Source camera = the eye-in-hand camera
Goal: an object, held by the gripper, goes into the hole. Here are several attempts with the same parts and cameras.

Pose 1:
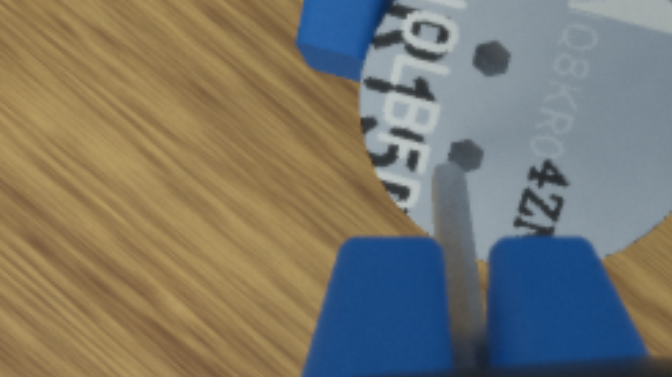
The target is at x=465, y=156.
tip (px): x=448, y=175
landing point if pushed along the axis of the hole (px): x=457, y=150

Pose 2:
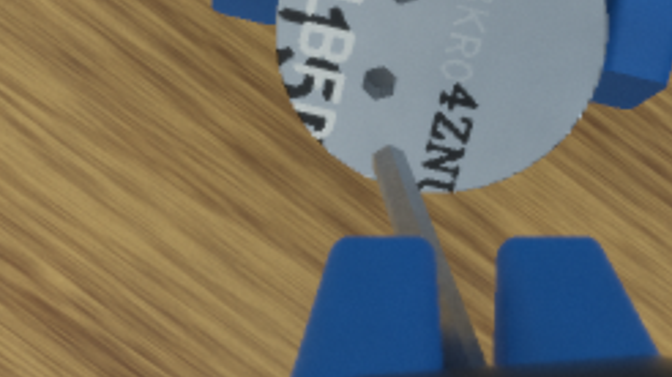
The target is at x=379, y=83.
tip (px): x=388, y=159
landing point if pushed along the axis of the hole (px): x=390, y=108

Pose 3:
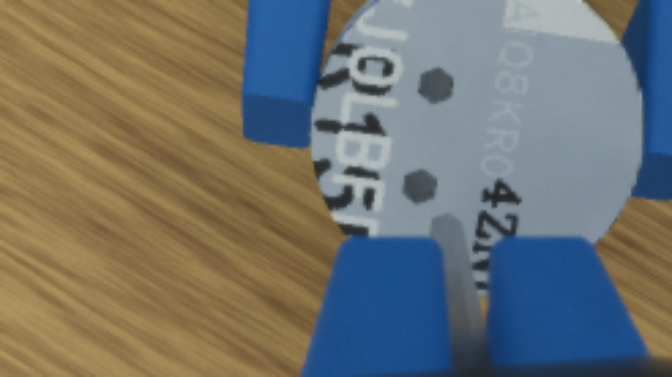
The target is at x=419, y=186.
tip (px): x=445, y=228
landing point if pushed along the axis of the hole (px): x=440, y=206

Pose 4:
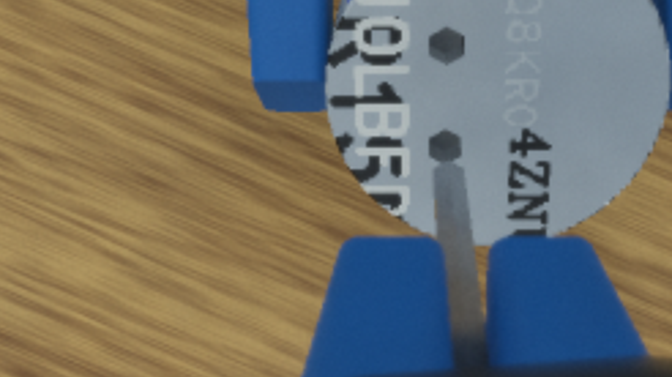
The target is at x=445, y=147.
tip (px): x=448, y=175
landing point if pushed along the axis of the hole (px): x=445, y=147

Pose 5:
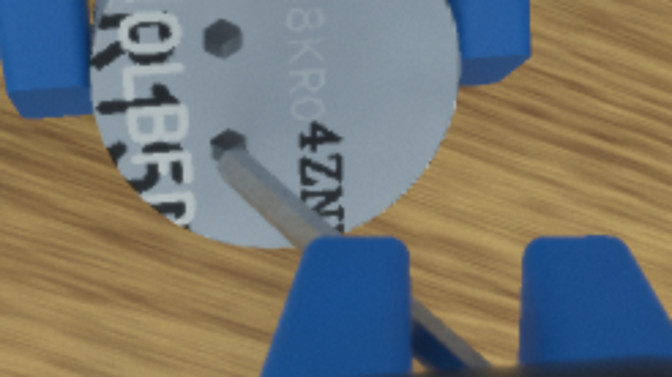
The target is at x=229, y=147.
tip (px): x=231, y=163
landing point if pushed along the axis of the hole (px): x=228, y=147

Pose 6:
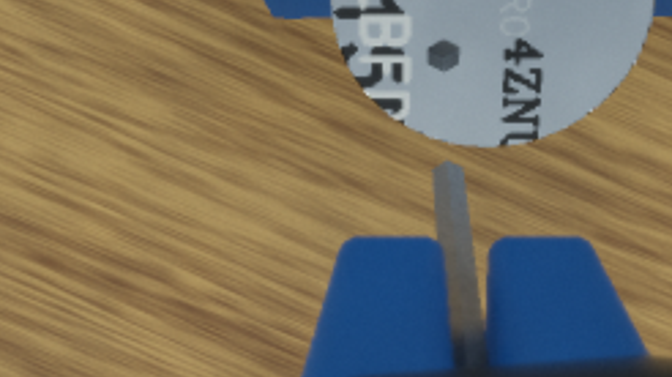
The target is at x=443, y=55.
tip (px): x=448, y=175
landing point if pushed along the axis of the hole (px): x=441, y=90

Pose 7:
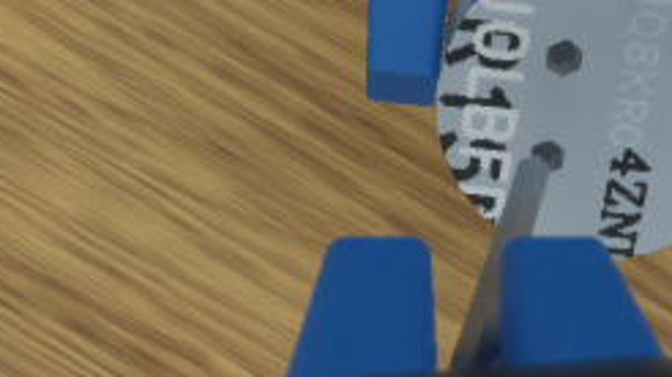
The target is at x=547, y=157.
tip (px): x=533, y=170
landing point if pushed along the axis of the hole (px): x=528, y=134

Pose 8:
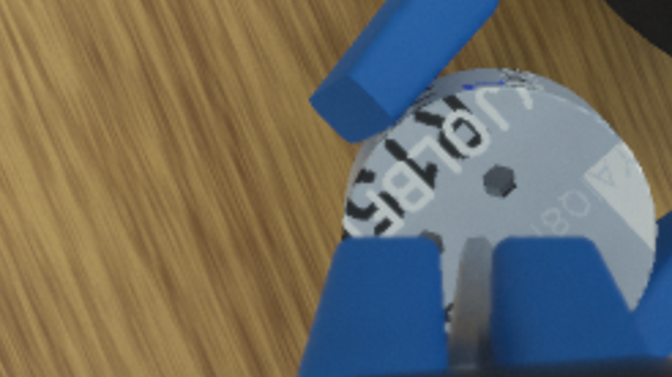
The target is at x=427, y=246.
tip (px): x=477, y=251
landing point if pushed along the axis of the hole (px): x=467, y=212
